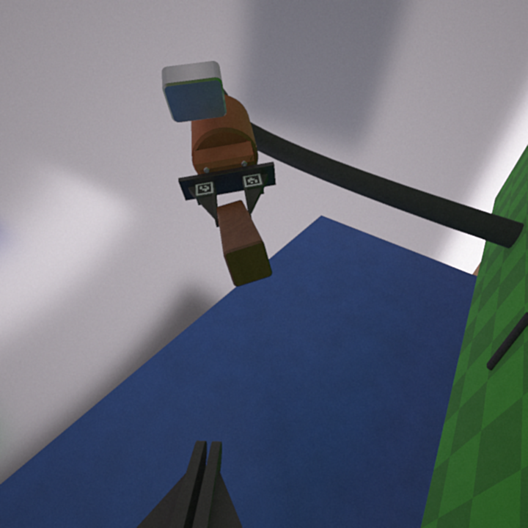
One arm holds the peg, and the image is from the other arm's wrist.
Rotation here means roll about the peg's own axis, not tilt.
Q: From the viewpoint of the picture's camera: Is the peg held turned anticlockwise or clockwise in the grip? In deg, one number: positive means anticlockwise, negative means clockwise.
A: 5.9

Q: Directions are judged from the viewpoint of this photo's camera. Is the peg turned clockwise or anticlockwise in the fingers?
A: Anticlockwise

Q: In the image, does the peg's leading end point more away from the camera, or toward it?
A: Toward

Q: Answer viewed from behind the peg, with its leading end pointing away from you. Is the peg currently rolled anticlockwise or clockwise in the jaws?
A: Clockwise
